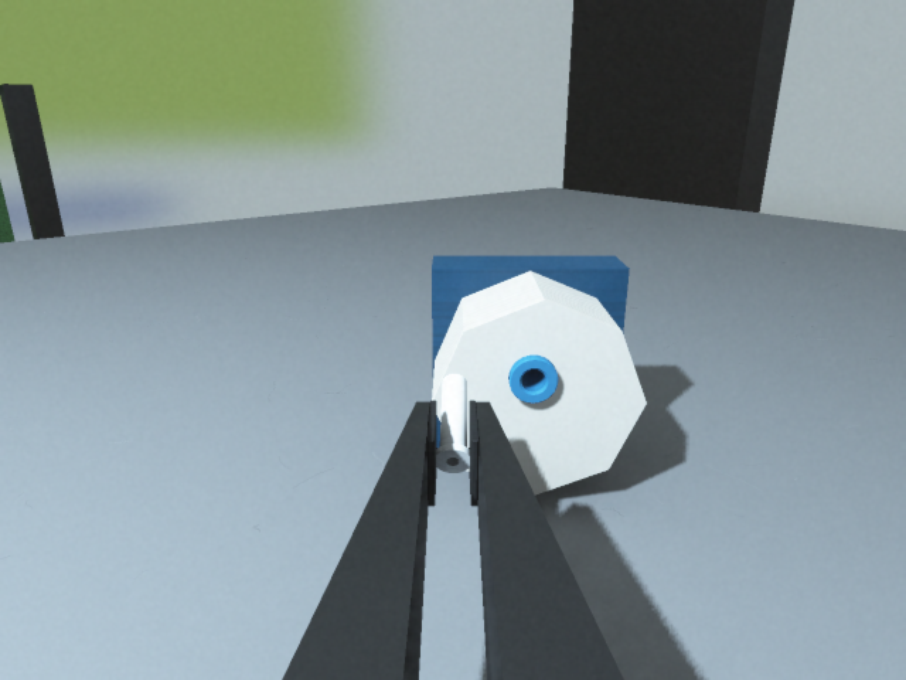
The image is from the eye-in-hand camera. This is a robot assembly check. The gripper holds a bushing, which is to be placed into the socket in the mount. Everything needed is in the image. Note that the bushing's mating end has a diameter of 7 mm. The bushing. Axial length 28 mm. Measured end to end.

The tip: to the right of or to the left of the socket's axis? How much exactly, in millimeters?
23.7 mm left
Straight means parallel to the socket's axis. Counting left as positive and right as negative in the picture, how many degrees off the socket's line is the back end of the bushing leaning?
4°
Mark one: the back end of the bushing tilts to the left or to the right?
left
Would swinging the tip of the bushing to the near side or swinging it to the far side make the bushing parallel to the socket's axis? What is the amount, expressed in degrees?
21 deg to the far side
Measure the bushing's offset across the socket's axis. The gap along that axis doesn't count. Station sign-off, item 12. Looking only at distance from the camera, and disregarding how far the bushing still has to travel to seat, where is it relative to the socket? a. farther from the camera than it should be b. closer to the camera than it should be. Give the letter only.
b
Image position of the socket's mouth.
[534, 381]
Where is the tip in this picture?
[454, 382]
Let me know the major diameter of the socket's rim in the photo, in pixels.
24
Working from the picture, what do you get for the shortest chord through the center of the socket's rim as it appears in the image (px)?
22
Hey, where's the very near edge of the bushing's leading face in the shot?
[452, 374]
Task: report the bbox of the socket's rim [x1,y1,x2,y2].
[521, 370, 546, 392]
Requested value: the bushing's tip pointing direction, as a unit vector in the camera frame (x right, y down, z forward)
[0.02, -0.66, 0.75]
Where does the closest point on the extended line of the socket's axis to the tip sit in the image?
[543, 412]
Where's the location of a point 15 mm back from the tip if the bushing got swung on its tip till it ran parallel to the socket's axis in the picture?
[454, 406]
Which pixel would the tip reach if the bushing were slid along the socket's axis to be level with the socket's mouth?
[454, 354]
